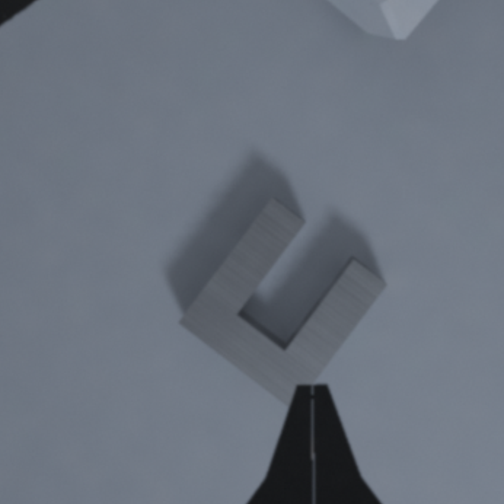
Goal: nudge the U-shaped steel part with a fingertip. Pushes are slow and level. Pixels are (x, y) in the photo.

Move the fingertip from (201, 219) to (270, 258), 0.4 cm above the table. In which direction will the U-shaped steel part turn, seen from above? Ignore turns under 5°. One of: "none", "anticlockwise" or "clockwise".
clockwise
